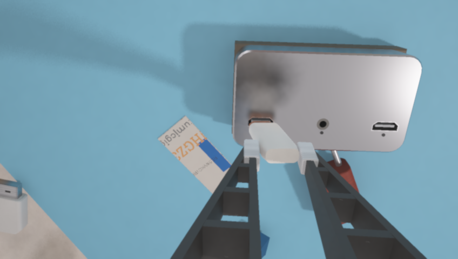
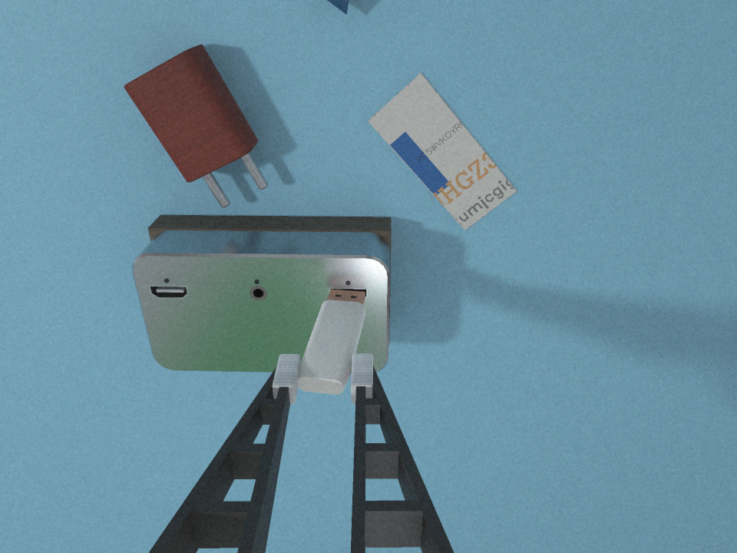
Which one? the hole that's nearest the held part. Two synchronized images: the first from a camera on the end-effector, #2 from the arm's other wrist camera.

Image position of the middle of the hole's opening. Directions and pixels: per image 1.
[260, 122]
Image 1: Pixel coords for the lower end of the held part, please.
[260, 124]
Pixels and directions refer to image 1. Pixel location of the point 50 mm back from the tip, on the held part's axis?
[282, 155]
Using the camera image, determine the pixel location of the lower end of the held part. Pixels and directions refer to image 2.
[348, 294]
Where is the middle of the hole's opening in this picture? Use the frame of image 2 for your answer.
[348, 294]
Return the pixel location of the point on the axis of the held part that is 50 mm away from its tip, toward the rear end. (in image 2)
[320, 384]
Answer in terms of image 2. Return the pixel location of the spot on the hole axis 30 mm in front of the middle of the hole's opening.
[342, 337]
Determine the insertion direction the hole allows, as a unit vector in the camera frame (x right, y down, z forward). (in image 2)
[0.03, -0.49, 0.87]
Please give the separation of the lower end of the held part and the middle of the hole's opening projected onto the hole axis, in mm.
2 mm
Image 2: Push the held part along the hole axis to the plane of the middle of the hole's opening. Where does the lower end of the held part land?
[348, 292]
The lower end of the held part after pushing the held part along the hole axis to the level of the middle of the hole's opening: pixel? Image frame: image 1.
[260, 123]
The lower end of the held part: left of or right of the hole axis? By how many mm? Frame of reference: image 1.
0 mm
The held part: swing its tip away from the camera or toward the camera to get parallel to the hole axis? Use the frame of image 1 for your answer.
toward
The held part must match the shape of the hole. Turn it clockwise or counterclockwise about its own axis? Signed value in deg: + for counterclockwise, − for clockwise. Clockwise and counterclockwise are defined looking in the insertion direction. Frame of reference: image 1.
0
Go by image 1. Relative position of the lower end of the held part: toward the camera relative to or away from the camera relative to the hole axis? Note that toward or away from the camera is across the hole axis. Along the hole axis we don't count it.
away
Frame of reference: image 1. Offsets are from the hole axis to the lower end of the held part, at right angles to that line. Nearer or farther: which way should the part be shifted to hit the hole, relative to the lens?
Nearer
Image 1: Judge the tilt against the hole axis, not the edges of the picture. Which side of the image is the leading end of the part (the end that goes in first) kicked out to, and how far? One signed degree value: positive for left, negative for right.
8°
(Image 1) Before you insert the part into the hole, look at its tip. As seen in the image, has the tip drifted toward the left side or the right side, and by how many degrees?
The left side, 8 degrees
